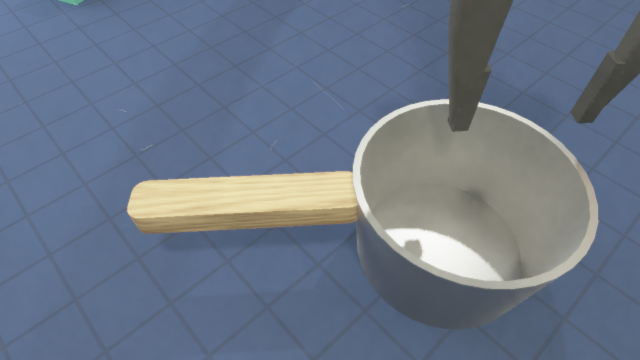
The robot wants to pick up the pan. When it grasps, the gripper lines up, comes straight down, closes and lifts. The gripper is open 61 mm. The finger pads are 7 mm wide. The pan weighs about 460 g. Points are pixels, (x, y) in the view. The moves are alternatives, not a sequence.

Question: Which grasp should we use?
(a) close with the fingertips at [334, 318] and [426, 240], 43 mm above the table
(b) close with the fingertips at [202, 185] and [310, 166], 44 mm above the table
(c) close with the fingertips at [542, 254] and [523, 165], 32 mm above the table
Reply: (a)
